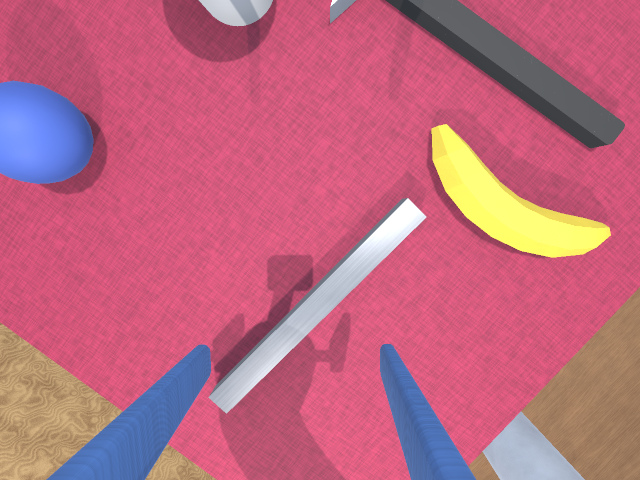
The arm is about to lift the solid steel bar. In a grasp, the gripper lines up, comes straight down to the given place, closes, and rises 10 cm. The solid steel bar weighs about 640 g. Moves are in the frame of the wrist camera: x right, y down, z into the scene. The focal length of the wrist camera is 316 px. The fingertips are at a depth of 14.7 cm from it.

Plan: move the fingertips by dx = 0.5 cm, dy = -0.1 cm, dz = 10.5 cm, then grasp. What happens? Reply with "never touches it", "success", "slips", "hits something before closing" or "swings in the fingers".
slips
